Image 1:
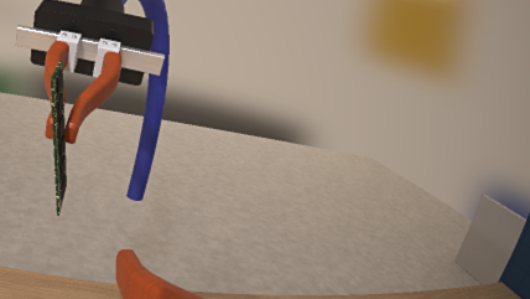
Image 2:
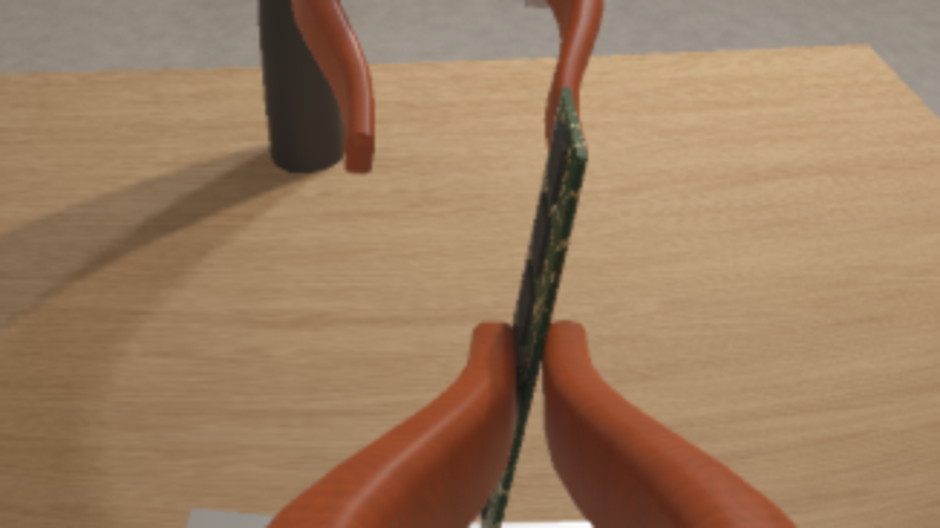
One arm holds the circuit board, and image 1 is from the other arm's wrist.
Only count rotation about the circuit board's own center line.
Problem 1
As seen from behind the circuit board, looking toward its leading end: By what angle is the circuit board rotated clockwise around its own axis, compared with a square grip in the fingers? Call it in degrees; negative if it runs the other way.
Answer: 11

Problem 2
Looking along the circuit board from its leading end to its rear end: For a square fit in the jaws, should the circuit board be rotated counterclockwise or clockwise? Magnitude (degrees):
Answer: 11 deg clockwise

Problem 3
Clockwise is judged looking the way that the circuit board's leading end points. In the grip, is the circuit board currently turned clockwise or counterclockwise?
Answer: clockwise
